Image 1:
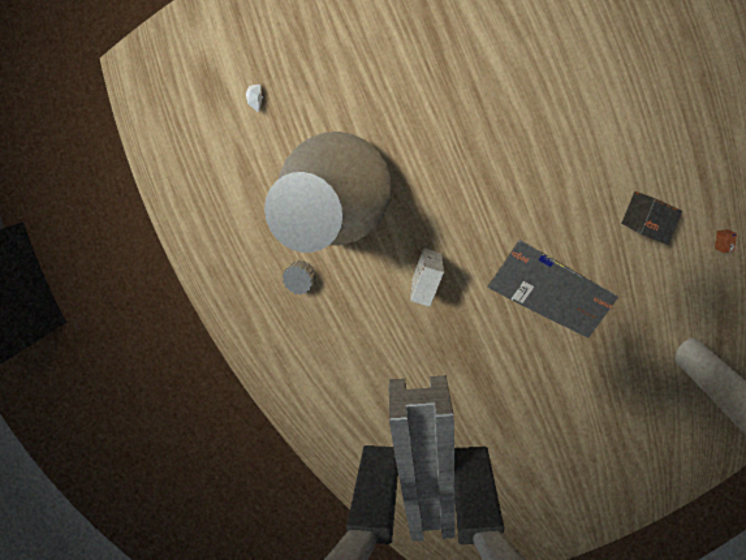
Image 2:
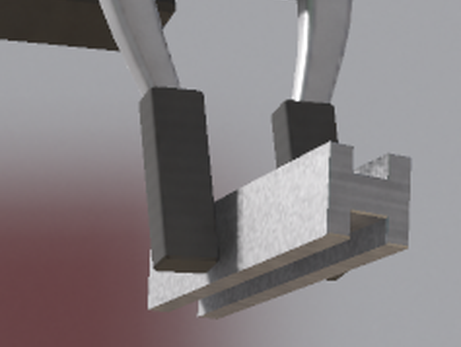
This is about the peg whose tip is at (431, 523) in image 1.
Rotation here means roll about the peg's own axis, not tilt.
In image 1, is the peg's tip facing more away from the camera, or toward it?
Away

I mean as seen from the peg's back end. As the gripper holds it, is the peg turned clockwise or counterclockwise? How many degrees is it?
Counterclockwise, 5 degrees

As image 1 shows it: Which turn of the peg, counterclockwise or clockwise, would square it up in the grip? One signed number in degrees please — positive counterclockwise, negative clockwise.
-5

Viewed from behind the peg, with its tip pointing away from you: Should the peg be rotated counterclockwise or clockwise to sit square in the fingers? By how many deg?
Clockwise, 5 degrees
